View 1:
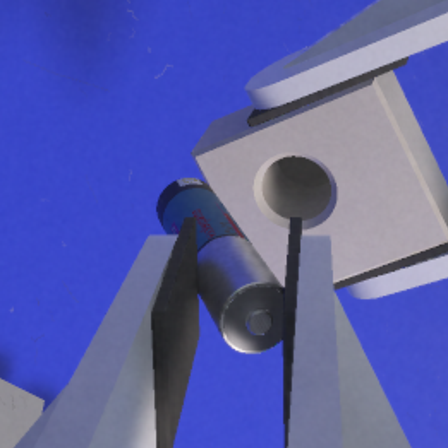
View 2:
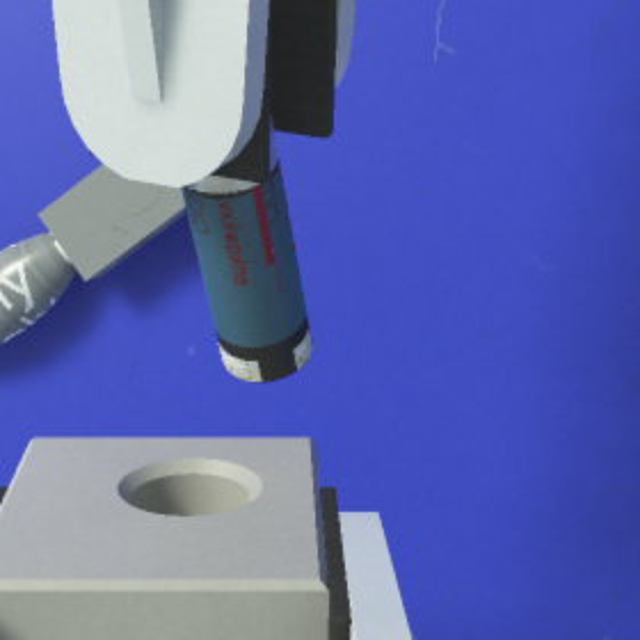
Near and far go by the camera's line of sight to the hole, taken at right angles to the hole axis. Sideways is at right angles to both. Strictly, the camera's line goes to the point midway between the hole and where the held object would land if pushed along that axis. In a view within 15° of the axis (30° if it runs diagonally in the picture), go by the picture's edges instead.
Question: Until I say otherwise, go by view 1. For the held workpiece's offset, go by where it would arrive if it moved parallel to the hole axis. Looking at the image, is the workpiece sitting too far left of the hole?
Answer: Yes

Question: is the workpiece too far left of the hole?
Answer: yes

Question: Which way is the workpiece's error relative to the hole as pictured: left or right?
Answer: Left

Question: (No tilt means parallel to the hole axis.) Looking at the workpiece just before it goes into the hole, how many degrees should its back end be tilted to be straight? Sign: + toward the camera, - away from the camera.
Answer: -16°

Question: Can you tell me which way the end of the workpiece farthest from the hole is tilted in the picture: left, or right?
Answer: Right

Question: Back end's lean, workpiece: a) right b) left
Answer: a
